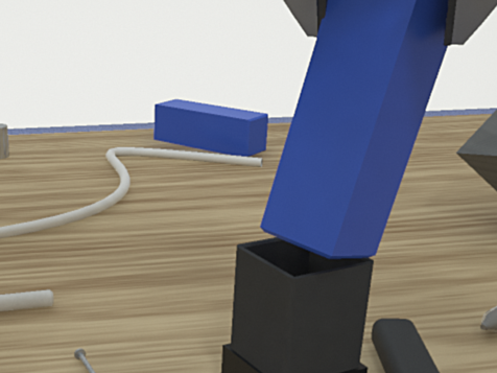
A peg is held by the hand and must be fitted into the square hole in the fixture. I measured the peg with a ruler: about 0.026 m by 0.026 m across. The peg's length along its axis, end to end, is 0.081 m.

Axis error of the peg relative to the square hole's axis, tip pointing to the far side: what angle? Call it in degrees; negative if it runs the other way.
-10

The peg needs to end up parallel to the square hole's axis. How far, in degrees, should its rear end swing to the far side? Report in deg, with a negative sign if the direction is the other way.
-10

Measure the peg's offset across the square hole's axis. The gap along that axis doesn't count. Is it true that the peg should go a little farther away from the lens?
Yes

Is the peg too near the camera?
Yes

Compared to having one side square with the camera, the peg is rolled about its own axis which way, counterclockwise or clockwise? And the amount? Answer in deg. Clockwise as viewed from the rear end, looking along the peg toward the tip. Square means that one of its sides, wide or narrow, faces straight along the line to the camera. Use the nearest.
clockwise, 30°

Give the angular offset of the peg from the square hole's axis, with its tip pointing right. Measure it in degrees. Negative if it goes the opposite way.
-12

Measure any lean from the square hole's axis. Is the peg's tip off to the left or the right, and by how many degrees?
The left, 12°

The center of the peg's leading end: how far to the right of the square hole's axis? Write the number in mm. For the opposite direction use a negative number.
4

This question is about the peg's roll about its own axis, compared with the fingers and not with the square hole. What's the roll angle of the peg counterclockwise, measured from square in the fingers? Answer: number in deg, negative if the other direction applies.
-21

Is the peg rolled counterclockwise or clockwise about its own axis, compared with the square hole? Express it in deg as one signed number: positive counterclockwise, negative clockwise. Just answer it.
17

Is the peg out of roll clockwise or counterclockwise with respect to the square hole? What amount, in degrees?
counterclockwise, 17°

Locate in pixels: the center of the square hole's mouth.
[303, 253]

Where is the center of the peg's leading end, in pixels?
[316, 244]

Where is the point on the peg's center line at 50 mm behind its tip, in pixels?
[370, 79]

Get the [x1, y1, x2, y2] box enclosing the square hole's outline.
[242, 233, 367, 275]

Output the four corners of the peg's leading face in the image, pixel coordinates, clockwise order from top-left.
[264, 231], [306, 232], [369, 257], [328, 258]

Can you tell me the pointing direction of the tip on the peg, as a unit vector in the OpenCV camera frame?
[-0.24, 0.92, 0.30]

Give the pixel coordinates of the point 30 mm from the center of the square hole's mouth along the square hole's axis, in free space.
[313, 159]

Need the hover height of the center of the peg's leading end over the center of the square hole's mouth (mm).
5 mm
